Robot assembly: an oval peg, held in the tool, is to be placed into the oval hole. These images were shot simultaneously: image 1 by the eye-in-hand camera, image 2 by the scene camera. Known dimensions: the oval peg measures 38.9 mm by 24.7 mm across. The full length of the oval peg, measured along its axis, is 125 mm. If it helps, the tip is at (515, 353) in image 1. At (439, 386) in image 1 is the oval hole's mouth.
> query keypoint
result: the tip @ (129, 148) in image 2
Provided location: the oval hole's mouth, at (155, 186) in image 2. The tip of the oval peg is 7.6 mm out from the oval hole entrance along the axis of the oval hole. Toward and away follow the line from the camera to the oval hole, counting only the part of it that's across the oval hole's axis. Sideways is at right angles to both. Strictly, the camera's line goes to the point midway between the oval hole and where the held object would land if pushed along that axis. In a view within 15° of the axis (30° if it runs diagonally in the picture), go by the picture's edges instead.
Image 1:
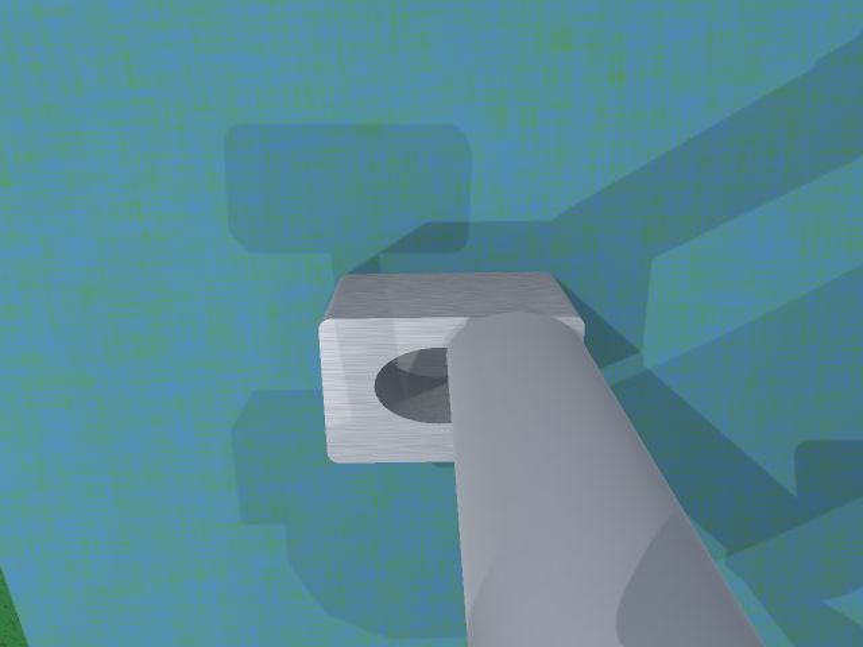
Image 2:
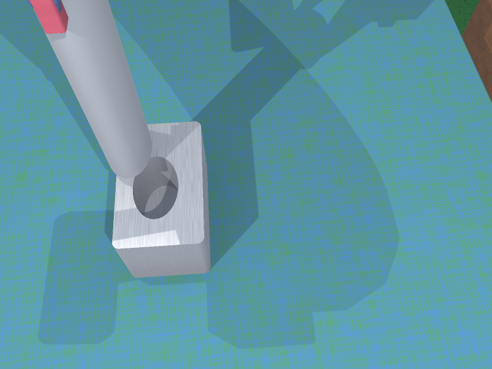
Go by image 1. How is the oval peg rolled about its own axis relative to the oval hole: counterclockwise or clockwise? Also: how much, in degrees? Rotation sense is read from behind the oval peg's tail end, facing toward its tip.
0 degrees
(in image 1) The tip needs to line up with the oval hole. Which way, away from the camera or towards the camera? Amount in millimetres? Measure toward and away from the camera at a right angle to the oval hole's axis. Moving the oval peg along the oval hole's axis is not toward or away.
away, 10 mm
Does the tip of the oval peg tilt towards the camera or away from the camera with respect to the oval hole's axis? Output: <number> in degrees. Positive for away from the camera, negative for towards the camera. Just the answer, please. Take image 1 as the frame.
0
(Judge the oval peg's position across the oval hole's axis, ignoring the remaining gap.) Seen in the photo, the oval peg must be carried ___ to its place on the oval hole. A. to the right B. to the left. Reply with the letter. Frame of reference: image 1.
B
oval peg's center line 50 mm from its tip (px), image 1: (544, 442)
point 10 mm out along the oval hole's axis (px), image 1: (440, 401)
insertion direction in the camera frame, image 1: [-0.01, -0.34, 0.94]
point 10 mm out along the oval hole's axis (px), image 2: (152, 177)
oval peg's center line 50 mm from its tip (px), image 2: (106, 90)
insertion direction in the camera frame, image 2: [0.01, 0.48, 0.88]
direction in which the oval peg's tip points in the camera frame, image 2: [0.01, 0.48, 0.88]
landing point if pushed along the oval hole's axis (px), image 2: (132, 155)
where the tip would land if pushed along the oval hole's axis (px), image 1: (511, 343)
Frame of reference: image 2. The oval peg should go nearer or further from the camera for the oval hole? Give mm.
Nearer, 25 mm.
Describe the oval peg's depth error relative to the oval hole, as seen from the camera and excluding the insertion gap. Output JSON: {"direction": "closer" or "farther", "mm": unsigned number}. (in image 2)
{"direction": "farther", "mm": 25}
